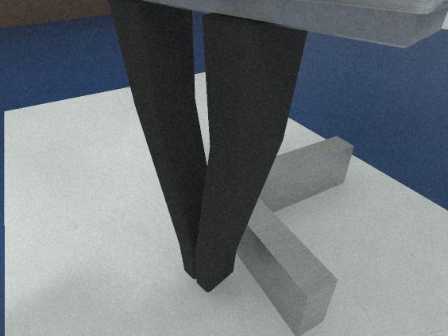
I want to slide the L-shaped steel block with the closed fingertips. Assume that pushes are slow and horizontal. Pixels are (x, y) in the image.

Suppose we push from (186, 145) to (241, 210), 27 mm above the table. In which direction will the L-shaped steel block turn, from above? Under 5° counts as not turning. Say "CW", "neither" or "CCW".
CCW
